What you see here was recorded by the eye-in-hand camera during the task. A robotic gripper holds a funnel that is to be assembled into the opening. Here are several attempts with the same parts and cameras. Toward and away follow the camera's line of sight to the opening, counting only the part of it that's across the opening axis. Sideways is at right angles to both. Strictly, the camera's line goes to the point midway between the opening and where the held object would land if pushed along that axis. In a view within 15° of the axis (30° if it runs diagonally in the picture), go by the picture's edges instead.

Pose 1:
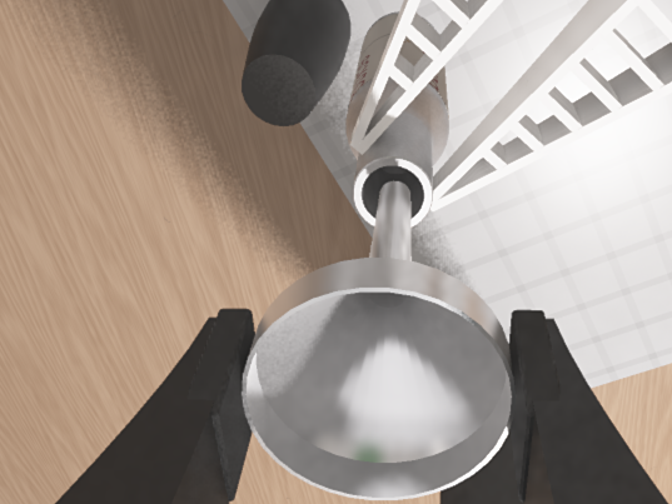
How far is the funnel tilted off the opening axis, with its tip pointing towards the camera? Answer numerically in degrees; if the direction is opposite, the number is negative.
0

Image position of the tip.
[395, 195]

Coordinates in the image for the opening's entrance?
[392, 195]

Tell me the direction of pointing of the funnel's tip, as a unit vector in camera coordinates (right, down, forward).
[-0.01, -0.59, 0.81]

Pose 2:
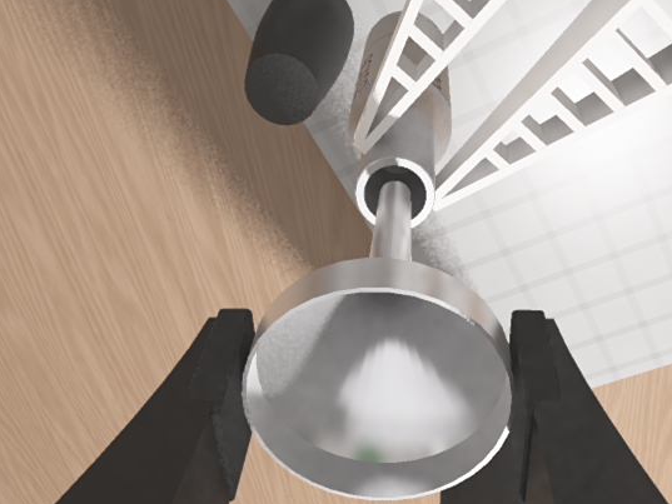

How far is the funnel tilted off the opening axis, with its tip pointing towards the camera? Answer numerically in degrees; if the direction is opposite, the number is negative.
0

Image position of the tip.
[395, 195]

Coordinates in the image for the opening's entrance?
[395, 195]

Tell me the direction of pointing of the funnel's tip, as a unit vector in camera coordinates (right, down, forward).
[-0.01, -0.59, 0.81]

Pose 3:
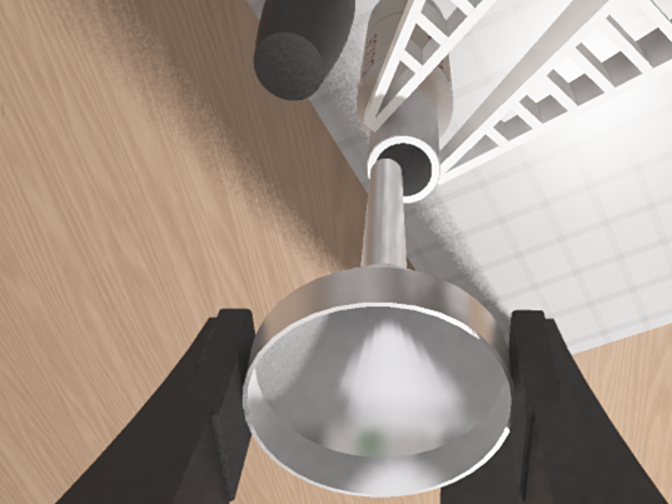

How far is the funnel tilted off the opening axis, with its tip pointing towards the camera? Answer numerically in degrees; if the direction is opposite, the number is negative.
3

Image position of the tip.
[386, 173]

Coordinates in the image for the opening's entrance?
[403, 170]

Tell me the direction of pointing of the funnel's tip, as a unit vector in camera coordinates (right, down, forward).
[-0.03, -0.66, 0.75]

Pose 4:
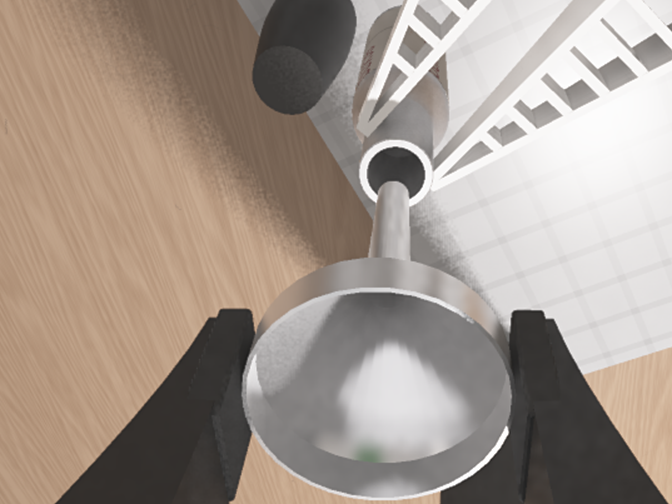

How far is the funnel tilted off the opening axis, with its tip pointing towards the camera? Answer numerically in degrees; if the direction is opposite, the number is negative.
0

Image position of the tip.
[393, 195]

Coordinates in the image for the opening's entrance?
[396, 175]

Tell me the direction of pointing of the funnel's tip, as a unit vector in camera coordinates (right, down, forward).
[-0.01, -0.59, 0.81]

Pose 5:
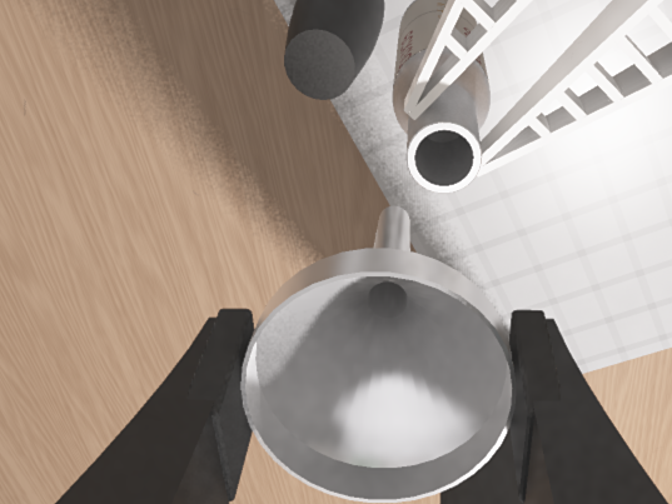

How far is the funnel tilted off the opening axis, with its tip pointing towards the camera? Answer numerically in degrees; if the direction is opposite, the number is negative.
-6

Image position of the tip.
[394, 220]

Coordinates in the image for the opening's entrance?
[444, 158]

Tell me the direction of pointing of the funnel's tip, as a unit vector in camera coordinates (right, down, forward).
[-0.01, -0.51, 0.86]

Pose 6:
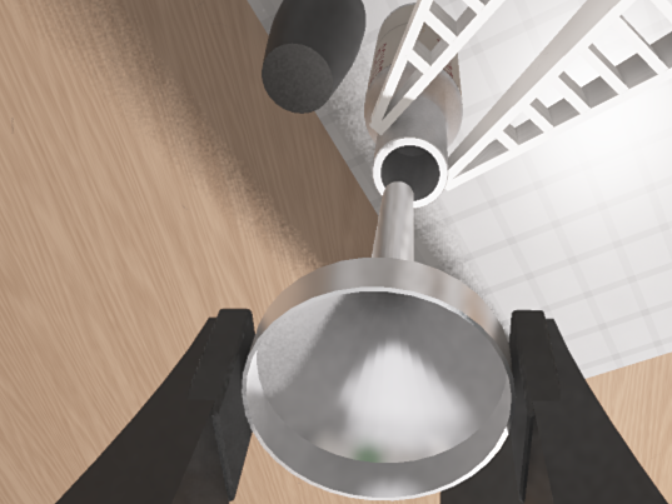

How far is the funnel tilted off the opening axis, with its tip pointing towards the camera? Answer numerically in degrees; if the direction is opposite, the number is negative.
0

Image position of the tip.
[398, 196]

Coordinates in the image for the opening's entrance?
[410, 173]

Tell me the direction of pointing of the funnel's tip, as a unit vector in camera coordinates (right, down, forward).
[0.00, -0.59, 0.81]

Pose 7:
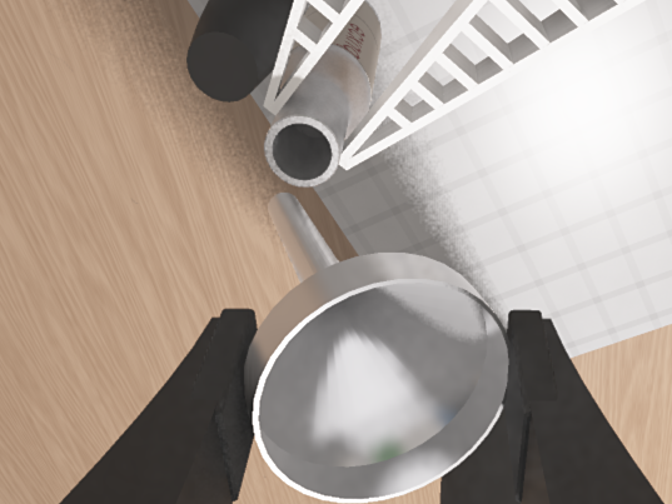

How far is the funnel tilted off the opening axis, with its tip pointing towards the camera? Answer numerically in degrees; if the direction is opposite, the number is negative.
-9

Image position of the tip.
[283, 207]

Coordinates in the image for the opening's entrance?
[302, 152]

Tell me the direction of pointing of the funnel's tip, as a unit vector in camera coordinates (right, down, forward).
[-0.36, -0.54, 0.76]

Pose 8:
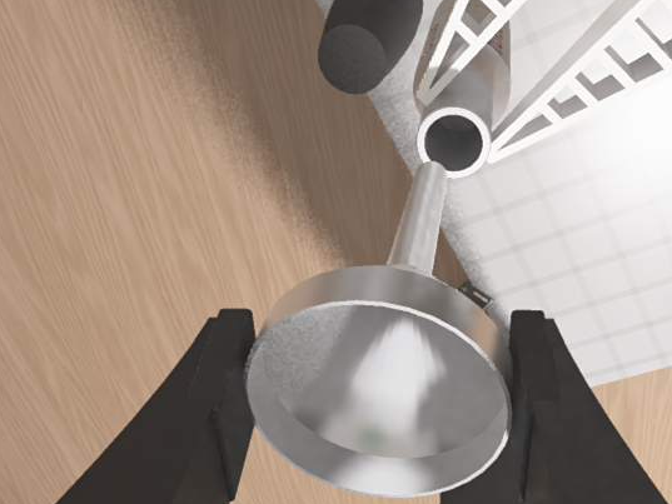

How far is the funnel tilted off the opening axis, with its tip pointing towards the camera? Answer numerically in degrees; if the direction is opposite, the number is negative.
6

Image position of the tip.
[431, 175]

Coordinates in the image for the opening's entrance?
[453, 143]

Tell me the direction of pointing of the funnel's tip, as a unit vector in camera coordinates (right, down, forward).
[0.11, -0.65, 0.75]
